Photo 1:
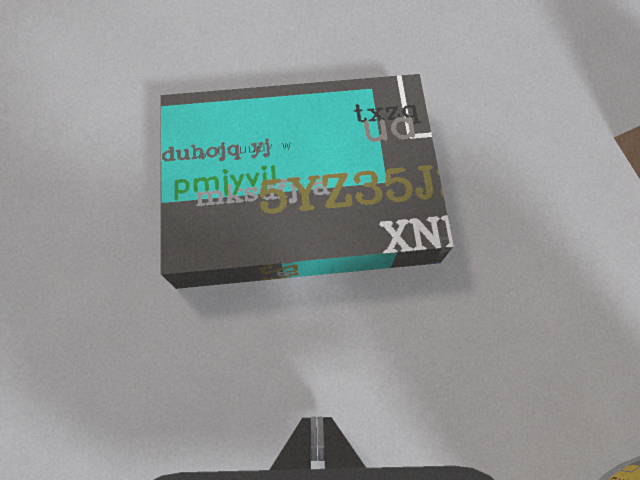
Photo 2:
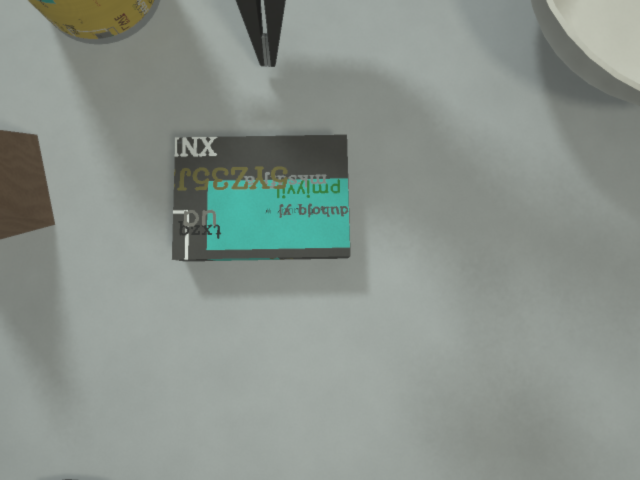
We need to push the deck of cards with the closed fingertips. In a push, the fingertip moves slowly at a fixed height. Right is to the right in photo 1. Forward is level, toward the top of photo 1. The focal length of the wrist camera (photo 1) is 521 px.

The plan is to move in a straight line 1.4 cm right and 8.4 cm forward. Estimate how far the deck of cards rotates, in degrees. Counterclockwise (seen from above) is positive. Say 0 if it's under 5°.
28

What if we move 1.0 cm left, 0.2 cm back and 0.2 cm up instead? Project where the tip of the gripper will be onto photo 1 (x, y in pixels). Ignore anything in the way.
(283, 428)
